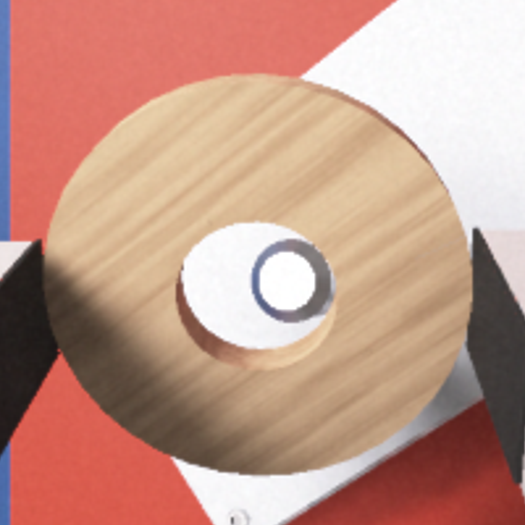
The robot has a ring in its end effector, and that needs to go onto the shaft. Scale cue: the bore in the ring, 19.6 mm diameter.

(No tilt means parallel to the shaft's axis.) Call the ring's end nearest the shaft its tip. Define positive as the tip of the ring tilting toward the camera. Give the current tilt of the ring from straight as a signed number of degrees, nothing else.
-12

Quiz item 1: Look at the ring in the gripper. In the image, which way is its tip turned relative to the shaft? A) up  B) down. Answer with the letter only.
A
